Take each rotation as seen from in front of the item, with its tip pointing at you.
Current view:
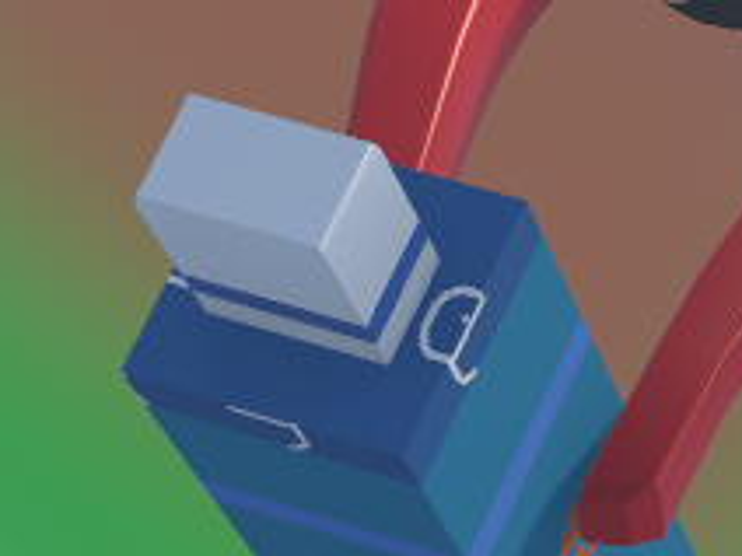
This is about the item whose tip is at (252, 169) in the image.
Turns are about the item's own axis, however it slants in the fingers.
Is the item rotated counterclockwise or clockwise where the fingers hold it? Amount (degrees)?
clockwise, 11 deg
